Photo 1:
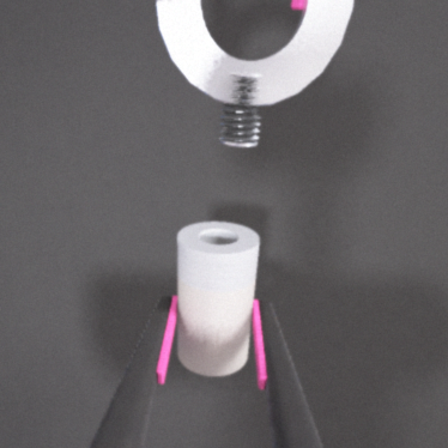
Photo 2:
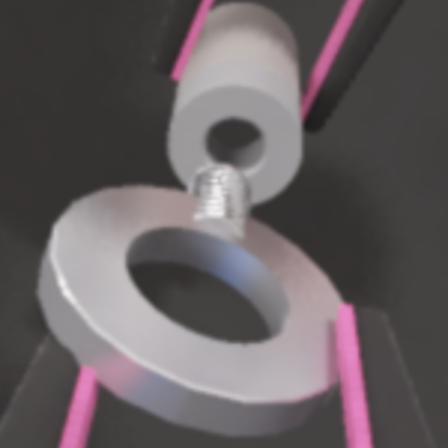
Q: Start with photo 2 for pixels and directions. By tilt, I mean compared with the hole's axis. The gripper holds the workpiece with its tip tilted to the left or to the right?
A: The tip is tilted to the right.

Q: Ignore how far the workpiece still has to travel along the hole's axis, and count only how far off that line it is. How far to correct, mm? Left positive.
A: -1.9 mm

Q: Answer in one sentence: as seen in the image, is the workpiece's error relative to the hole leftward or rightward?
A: Its error is leftward.

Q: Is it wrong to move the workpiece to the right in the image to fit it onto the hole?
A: No

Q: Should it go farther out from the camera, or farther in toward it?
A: Farther out from the camera, 6.3 mm.

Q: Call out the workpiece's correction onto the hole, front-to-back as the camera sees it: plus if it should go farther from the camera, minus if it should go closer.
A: +6.3 mm

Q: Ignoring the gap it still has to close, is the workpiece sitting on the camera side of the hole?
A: Yes
